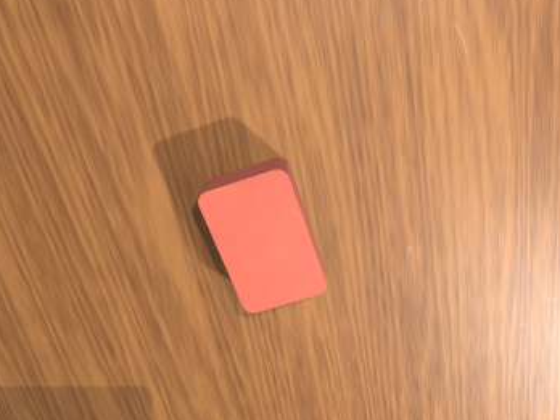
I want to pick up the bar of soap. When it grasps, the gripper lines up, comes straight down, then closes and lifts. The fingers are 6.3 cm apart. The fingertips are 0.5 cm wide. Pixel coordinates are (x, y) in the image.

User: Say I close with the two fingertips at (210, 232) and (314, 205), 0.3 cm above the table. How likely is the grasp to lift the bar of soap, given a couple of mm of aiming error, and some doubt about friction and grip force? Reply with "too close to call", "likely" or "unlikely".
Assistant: likely
